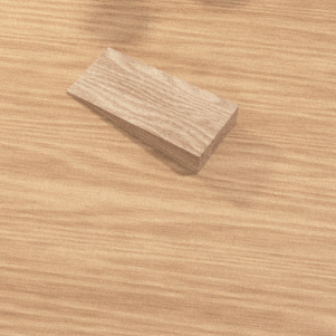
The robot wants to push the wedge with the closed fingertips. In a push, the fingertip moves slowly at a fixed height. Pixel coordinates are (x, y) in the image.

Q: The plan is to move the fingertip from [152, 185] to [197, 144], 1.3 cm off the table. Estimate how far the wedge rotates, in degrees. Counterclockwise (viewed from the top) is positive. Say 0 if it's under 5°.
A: 24
